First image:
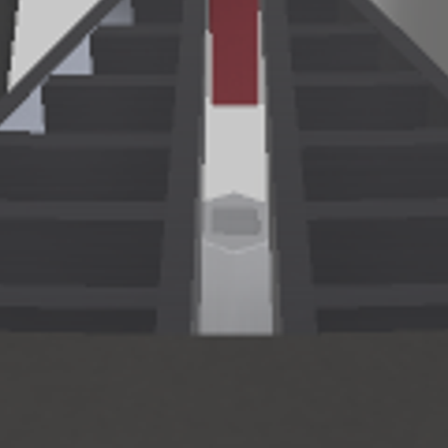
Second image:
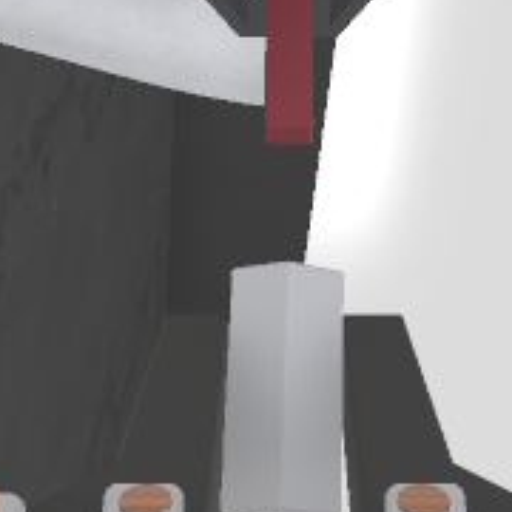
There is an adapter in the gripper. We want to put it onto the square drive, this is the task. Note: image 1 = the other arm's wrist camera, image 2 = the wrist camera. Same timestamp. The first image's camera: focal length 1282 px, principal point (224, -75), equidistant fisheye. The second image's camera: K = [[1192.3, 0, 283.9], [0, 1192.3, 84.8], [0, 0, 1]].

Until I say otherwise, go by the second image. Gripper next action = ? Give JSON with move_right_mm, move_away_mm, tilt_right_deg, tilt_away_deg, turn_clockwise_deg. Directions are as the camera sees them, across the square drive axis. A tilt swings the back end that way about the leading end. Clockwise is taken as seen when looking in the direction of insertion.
{"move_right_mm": 0.2, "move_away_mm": 0.0, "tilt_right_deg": 2, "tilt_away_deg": -2, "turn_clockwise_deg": 0}
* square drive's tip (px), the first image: (235, 97)
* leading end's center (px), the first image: (234, 220)
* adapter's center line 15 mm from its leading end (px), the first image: (231, 304)
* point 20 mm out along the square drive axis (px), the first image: (235, 223)
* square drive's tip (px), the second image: (289, 135)
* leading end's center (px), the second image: (288, 278)
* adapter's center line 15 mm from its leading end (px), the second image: (284, 401)
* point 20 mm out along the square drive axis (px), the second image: (289, 281)
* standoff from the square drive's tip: 0.0196 m
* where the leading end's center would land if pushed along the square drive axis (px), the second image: (287, 135)
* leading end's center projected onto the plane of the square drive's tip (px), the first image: (233, 97)
